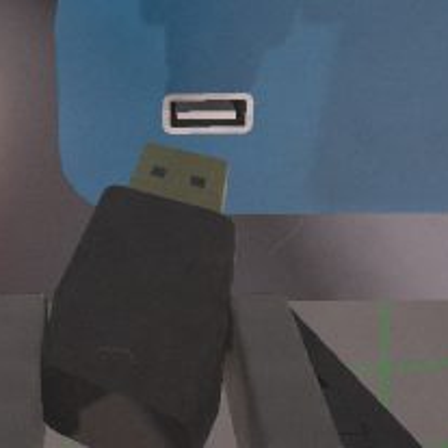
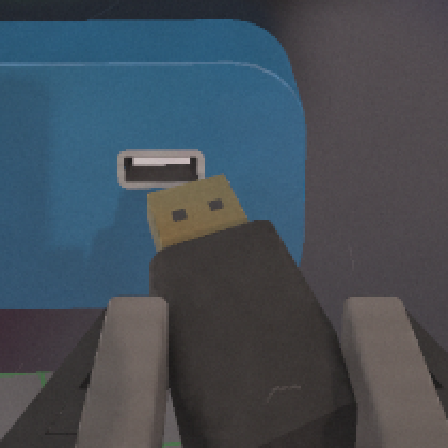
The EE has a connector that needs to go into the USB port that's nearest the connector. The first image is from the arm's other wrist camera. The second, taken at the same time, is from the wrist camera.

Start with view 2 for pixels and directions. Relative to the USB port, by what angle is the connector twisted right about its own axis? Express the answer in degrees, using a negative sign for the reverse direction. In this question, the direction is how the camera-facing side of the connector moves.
1

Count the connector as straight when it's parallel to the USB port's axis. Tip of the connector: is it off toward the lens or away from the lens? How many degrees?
Away from the lens, 3°

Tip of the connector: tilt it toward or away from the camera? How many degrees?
Toward, 3°

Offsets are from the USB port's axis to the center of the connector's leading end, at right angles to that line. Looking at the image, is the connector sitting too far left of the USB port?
No

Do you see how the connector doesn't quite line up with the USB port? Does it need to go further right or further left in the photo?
It needs to go further left.

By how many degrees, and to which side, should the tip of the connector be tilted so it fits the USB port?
20° to the right

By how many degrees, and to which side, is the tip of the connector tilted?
20° to the left

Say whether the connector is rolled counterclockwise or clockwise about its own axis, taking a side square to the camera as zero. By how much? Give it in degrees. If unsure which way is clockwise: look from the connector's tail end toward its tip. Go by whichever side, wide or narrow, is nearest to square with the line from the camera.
Clockwise, 17°

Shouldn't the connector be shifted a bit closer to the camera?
No

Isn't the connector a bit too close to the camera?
Yes
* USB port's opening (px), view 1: (207, 113)
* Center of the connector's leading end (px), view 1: (185, 163)
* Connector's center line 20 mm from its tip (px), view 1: (150, 286)
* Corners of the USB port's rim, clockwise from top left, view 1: (170, 100), (246, 99), (245, 126), (169, 127)
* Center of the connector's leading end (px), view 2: (186, 195)
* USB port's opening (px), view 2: (161, 169)
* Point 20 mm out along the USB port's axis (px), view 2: (141, 279)
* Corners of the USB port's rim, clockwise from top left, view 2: (123, 156), (197, 156), (198, 181), (125, 182)
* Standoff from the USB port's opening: 8.6 mm
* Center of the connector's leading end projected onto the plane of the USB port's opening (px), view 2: (190, 156)
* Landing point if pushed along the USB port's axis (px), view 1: (177, 126)

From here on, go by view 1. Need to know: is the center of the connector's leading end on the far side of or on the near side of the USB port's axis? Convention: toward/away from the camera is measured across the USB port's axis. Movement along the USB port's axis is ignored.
Far side
